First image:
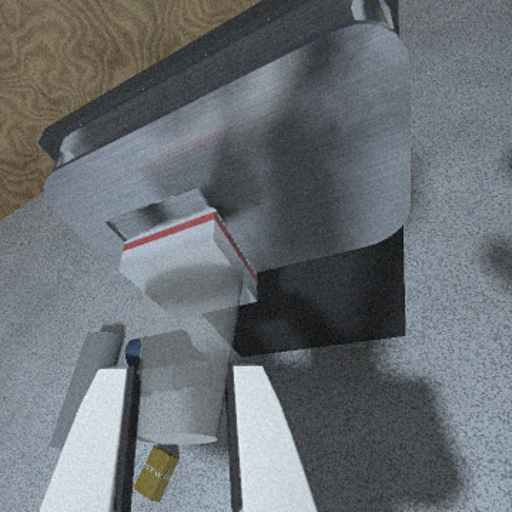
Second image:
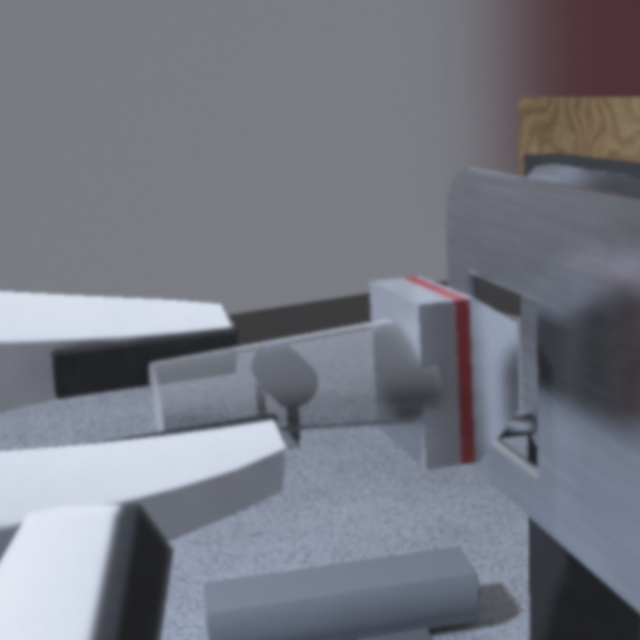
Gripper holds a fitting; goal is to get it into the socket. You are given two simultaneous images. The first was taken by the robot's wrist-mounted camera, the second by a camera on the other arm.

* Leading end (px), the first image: [196, 232]
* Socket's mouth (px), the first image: [176, 241]
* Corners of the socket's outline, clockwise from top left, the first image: [108, 222], [196, 189], [239, 258], [162, 278]
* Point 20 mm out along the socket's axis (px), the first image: [170, 289]
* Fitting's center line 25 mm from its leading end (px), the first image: [189, 298]
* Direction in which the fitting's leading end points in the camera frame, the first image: [0.07, -0.87, 0.49]
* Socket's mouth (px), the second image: [501, 369]
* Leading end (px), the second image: [501, 358]
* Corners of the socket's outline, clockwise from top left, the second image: [469, 275], [534, 302], [535, 473], [473, 425]
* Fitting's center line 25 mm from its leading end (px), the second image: [374, 373]
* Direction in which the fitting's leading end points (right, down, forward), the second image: [0.92, -0.11, 0.37]
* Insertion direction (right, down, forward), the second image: [0.93, -0.11, 0.36]
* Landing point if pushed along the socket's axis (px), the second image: [522, 355]
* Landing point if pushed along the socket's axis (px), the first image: [197, 222]

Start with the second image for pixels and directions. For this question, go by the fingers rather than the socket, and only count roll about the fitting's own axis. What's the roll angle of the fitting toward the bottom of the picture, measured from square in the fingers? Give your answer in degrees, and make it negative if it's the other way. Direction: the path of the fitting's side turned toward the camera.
-27.6

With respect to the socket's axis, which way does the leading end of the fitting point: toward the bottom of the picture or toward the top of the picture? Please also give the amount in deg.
0.1° up

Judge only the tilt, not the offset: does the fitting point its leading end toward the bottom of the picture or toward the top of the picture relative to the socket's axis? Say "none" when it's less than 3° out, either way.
none

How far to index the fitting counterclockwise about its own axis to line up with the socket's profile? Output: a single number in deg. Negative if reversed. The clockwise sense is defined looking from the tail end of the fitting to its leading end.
-1.4

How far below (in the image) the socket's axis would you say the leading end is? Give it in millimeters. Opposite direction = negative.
-2.2

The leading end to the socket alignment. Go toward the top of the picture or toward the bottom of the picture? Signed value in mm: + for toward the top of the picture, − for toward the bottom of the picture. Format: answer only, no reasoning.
-2.2

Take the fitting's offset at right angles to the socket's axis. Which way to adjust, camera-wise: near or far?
Far.

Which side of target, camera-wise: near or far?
Near.

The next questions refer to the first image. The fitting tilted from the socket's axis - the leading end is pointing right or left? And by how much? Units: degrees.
0.3° left
